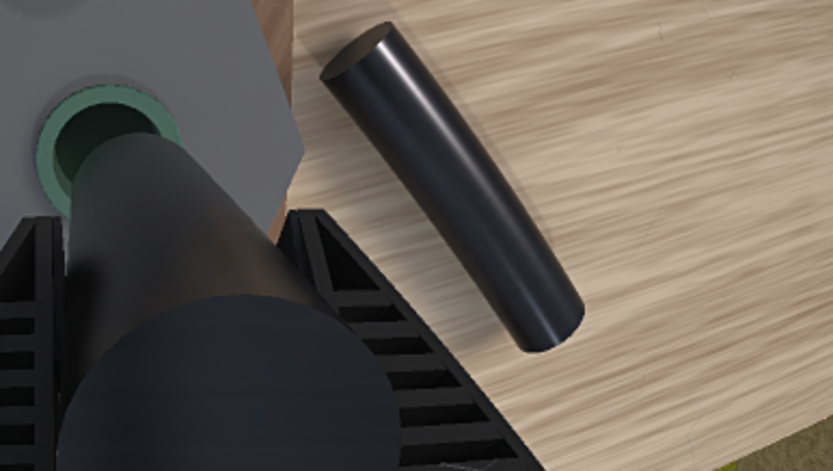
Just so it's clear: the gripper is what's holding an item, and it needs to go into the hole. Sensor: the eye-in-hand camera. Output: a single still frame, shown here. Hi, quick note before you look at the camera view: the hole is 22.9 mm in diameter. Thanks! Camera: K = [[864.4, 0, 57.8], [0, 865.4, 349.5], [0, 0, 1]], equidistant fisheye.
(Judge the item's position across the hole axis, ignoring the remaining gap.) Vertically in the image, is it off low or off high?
Low
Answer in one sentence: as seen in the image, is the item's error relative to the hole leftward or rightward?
Its error is rightward.
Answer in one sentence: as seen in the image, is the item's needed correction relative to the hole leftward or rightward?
Its needed correction is leftward.
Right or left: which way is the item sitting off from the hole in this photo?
right
